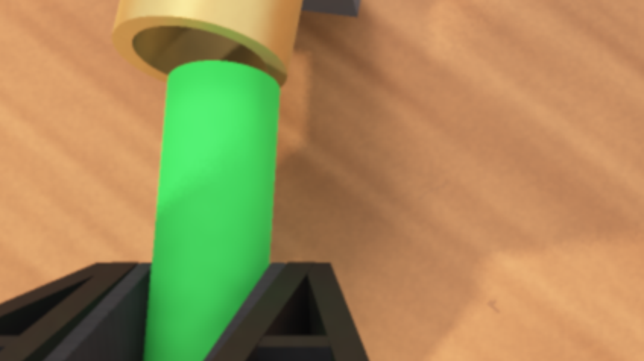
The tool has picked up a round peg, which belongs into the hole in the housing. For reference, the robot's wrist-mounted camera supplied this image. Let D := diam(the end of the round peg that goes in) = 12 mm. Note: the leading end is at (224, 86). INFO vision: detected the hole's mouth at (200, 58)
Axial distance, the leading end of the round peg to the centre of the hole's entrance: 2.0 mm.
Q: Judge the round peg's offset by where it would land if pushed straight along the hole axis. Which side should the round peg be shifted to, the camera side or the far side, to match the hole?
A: The camera side, 1.3 mm.
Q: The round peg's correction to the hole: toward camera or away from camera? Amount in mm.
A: Toward camera, 1.3 mm.
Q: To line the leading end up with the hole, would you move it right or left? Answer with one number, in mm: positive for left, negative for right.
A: 3.0
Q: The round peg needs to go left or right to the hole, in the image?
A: Left
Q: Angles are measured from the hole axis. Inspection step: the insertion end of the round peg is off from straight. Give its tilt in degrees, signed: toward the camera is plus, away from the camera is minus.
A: -3°
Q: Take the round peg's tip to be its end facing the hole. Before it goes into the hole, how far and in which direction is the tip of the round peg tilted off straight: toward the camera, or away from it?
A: 3° away from the camera
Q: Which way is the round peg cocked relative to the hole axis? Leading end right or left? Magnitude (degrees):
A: left, 7°
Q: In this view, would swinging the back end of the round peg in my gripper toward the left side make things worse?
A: No
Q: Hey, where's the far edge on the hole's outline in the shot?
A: (195, 84)
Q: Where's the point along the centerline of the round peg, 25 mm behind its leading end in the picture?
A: (208, 303)
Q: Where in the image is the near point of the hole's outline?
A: (205, 30)
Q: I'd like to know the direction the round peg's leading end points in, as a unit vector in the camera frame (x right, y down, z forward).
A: [0.00, -0.95, 0.30]
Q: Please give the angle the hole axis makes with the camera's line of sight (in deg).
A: 66°
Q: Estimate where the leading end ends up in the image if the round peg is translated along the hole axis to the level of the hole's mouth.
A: (227, 70)
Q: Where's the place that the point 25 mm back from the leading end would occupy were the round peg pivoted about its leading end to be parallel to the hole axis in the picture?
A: (178, 302)
